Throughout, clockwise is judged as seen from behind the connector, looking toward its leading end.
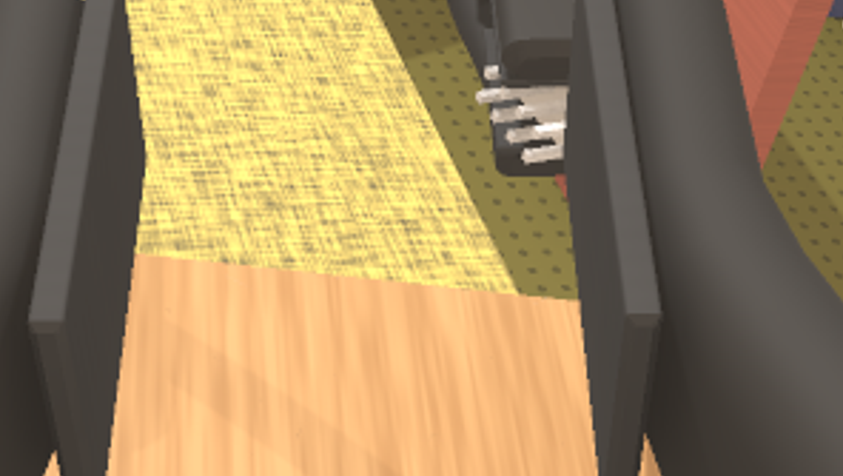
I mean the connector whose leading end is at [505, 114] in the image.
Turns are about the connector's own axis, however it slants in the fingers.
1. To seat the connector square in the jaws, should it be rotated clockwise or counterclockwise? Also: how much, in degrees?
0°
